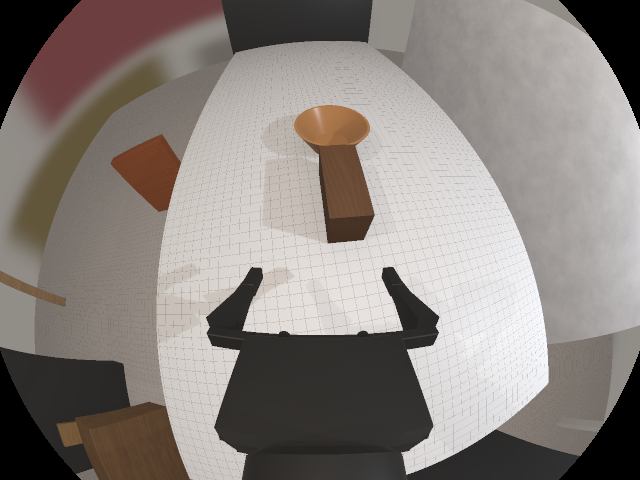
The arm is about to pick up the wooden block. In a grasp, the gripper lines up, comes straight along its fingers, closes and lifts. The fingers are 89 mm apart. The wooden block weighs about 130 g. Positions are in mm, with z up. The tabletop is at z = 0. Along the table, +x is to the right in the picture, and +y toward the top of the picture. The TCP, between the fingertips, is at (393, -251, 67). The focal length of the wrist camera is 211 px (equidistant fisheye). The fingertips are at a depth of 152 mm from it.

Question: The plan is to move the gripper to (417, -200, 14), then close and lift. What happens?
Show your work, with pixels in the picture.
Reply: Open fingertips: (301, 238) and (384, 238)
Their height above the table: 14 mm
Way in: clear.
The fingers overlap it by 3 mm from their tips.
They meet a corner or a slope.
That's too steep for friction to hold.
Answer: It slips out as the fingers close.

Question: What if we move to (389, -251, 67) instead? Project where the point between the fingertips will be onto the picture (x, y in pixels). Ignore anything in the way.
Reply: (317, 273)

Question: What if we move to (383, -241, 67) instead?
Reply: (308, 260)
